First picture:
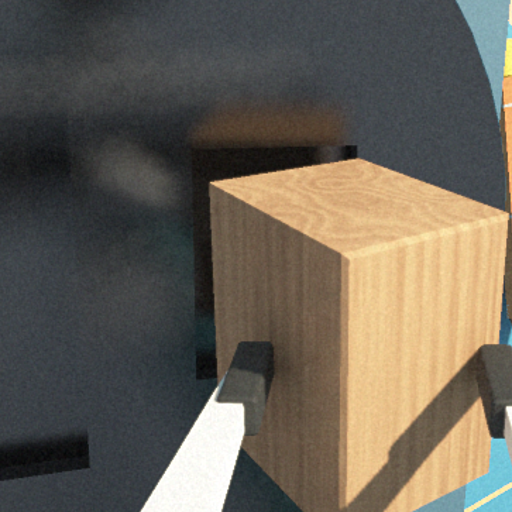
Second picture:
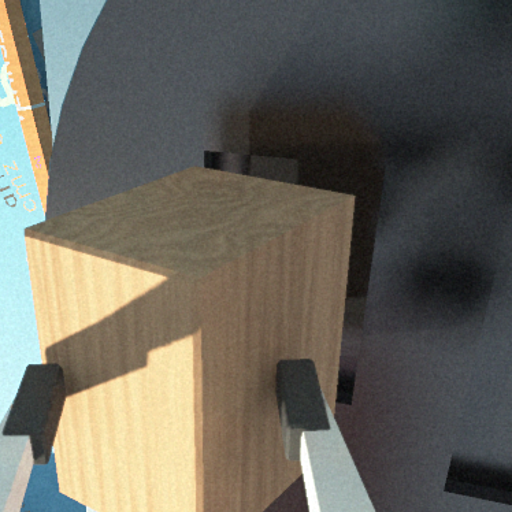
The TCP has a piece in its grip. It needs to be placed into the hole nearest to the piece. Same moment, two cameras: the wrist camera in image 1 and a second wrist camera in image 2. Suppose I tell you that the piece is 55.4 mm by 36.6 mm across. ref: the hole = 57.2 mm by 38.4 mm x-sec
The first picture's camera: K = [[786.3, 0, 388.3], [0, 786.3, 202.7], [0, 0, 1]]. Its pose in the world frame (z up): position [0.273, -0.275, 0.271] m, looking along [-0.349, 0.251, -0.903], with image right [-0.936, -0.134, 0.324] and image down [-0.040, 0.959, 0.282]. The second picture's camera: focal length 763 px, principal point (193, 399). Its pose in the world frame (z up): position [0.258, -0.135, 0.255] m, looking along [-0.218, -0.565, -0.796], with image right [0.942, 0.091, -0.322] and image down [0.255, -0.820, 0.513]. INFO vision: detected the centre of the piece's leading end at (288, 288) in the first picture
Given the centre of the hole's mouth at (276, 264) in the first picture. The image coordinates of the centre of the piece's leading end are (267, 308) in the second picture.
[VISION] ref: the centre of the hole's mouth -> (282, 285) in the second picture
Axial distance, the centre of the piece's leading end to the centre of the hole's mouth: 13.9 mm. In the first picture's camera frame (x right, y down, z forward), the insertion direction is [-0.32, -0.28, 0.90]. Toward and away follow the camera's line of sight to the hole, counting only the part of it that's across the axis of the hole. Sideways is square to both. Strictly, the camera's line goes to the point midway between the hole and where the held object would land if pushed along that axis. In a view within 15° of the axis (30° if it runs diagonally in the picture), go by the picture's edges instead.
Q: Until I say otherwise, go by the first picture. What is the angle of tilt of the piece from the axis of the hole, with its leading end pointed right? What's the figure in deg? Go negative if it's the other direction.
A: -16.4
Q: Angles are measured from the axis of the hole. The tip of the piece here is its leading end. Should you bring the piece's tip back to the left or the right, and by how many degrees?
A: The right, 16.4°
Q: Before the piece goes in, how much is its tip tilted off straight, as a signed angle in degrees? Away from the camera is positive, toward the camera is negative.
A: -8.9°
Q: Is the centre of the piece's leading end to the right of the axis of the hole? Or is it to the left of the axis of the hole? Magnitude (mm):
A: 0 mm
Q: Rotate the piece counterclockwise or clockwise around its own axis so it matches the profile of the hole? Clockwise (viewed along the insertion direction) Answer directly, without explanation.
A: clockwise
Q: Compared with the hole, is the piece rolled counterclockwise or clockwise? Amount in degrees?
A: counterclockwise, 1.8°
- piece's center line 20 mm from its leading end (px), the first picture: (338, 321)
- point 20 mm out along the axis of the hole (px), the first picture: (294, 296)
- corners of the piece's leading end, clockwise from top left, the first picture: (211, 185), (353, 162), (350, 372), (221, 417)
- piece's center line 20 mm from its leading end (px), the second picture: (212, 343)
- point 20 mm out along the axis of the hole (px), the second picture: (260, 323)
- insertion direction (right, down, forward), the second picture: [0.32, -0.51, 0.80]
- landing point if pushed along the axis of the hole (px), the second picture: (282, 283)
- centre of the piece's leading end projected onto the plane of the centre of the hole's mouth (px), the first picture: (276, 266)
